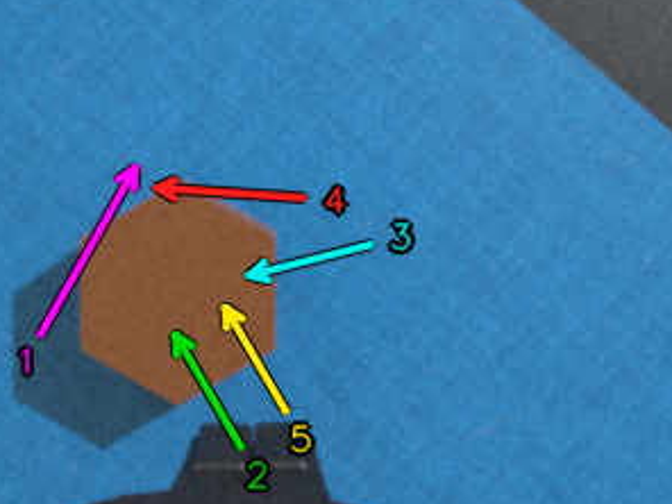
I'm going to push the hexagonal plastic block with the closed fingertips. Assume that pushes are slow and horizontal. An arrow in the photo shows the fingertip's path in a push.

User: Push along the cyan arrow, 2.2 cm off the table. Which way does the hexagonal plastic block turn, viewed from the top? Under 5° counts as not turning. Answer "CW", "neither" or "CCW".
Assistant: neither
